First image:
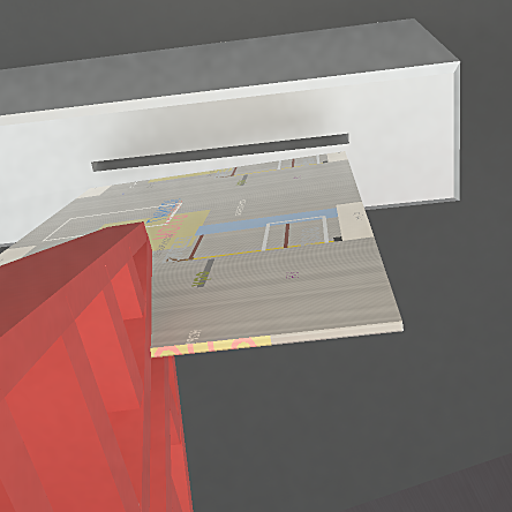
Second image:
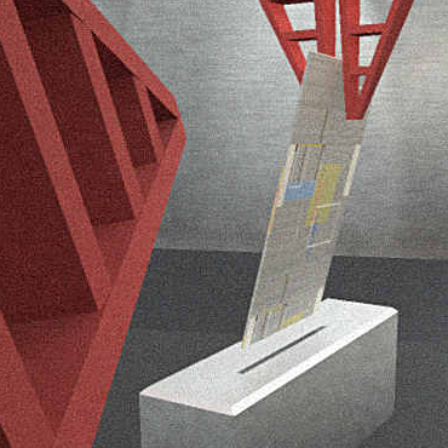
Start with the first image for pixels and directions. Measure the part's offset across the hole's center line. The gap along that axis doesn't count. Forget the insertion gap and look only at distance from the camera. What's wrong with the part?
Too far from the camera.

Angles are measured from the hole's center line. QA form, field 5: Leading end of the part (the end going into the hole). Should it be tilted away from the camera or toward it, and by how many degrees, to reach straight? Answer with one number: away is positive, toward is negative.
-12°

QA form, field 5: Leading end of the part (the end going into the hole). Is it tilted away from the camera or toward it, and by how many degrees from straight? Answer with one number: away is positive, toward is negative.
12°

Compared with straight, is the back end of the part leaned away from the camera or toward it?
Toward the camera

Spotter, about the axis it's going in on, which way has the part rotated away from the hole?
Counterclockwise

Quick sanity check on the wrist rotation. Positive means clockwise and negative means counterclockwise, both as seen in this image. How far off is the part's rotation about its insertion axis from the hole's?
-3°

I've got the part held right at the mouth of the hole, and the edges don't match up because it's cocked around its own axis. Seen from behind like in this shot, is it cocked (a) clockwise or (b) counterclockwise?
b

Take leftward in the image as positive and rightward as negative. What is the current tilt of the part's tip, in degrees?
-6°

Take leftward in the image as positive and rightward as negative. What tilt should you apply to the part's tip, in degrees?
6°

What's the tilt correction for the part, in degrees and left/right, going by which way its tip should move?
6° left
